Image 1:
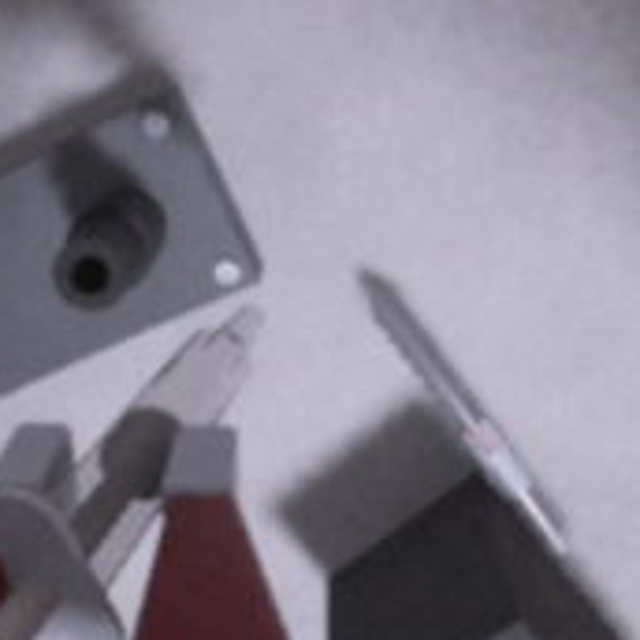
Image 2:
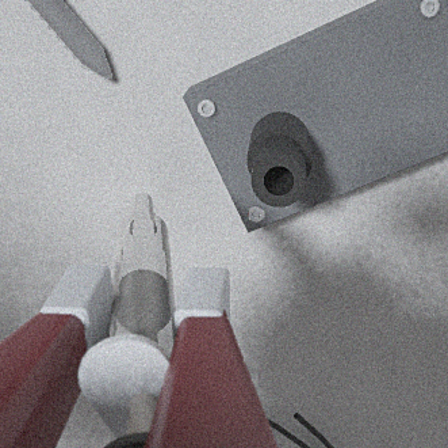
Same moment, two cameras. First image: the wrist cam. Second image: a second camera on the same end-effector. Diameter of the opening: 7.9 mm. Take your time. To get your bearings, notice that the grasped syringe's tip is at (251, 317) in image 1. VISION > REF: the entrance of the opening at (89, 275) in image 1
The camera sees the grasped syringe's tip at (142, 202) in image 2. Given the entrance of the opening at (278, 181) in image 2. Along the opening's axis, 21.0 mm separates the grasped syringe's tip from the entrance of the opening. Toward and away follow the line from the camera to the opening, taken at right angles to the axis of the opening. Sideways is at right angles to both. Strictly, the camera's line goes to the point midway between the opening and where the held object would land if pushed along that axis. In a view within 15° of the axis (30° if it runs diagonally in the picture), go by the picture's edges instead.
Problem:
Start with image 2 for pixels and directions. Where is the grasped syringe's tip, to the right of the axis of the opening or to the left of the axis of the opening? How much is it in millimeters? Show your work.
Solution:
Leading end at (142, 202), opening at (278, 181)
Gap along the axis ≈ 21.0 mm
Pushed straight in, it lands at (157, 174)
Its miss has a component of 118.3 px to the left
Scale that way ≈ 3.89 px/mm
Offset = 118.3 / 3.89 = 30.4 mm
So: Left, 30.4 mm

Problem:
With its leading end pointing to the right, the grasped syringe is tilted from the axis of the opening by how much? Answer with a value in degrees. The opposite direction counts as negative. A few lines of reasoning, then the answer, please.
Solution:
Leading end at (142, 202)
50 mm back along its center line: (143, 301)
If it were straight, that would be at (88, 302)
The difference has a component of 53.4 px to the right
At about 6.04 px/mm, that's 53.4 / 6.04 = 8.8 mm
Its tail end leans asin(8.8 / 50) = 10° that way, so its leading end points to the left
So: -10
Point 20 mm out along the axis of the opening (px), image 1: (63, 309)
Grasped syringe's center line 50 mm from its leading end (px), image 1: (146, 452)
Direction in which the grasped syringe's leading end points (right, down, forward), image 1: [0.20, -0.48, 0.85]
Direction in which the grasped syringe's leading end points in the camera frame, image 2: [-0.17, -0.49, 0.85]
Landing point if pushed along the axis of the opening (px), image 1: (258, 281)
